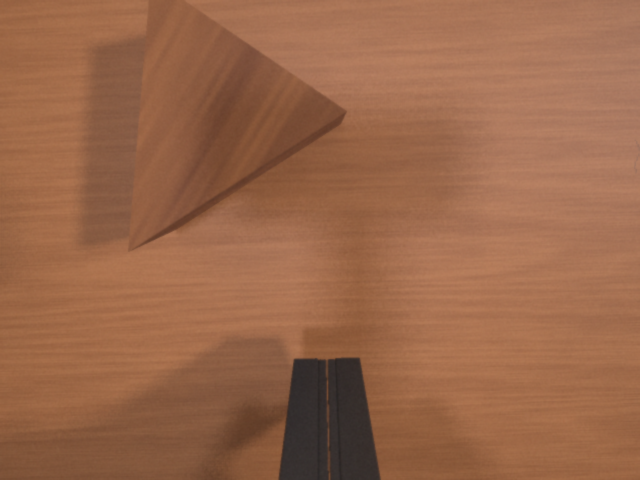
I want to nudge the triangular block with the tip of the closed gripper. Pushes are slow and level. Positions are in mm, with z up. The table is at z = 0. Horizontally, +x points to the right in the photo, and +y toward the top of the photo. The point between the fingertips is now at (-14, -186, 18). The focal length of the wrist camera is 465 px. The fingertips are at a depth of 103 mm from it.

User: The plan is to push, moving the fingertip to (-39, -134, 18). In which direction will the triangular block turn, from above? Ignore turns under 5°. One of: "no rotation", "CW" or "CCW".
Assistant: CW
